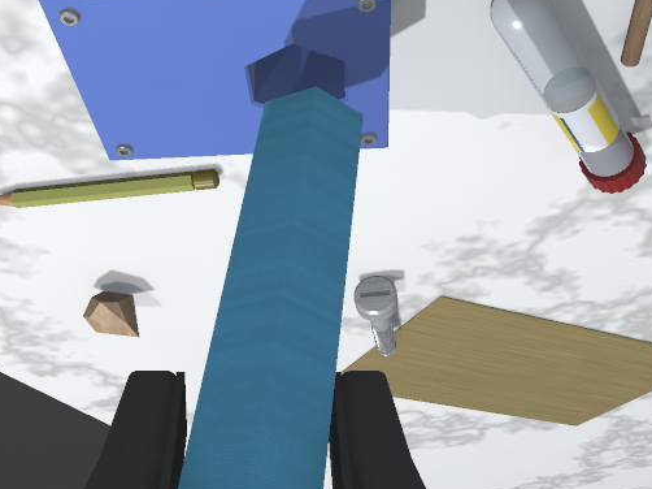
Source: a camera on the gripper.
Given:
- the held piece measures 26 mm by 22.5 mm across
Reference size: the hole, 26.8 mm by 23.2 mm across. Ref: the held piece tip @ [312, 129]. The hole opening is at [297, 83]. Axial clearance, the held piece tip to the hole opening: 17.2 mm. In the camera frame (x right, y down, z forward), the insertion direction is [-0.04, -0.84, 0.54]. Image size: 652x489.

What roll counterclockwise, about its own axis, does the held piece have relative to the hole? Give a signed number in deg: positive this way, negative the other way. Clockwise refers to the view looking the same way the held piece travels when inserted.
-7
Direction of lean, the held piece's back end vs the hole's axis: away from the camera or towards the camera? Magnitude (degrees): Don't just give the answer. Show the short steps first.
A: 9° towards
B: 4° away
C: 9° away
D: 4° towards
If it were straight, the held piece would be seen about 52° from end-on
It's seen about 43° from end-on
Its back end leans 52 - 43 = 9° towards the camera, so its leading end points away from the camera
Answer: A
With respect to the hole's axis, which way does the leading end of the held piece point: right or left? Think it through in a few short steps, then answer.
Leading end at [312, 129]
50 mm back along its center line: [283, 303]
If it were straight, that would be at [316, 326]
The difference has a component of 31.7 px left
At about 5.07 px/mm, that's 31.7 / 5.07 = 6.3 mm
Its back end leans asin(6.3 / 50) = 7° that way, so its leading end points right
Answer: right
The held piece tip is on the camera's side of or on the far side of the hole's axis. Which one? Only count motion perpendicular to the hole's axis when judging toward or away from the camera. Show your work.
Leading end at [312, 129], hole at [297, 83]
Gap along the axis ≈ 17.2 mm
Pushed straight in, it lands at [311, 73]
Its miss has a component of 10.0 px towards the camera
Scale that way ≈ 2.74 px/mm
Offset = 10.0 / 2.74 = 3.6 mm
Answer: camera's side
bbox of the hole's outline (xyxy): [248, 47, 345, 116]
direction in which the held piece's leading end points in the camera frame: [0.08, -0.74, 0.67]
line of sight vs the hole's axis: 49°
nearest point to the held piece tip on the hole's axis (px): [298, 139]
